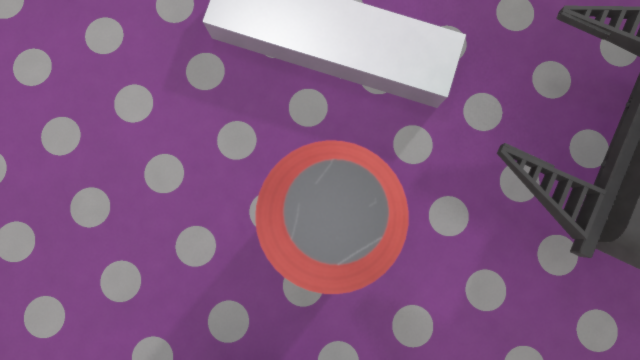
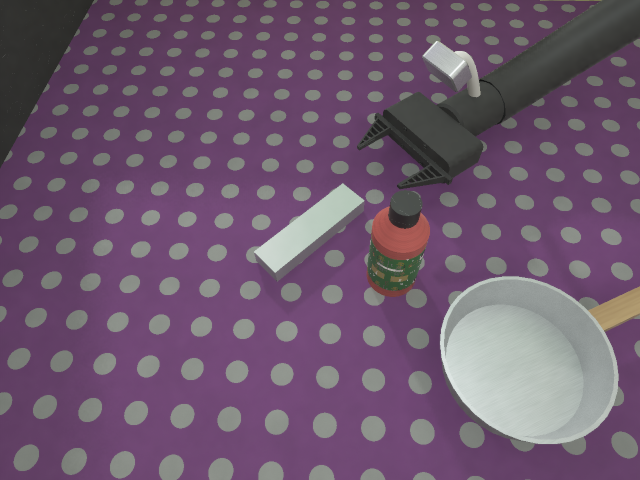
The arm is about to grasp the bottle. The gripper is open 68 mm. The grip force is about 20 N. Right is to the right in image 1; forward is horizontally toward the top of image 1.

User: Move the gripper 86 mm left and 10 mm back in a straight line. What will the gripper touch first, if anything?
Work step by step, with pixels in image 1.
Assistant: Path of the gripper's tip: (530, 79) to (348, 99)
Height above the table: 49 mm to 49 mm
After 64 mm, a finger hits the bottle at (371, 179).
Answer: The bottle
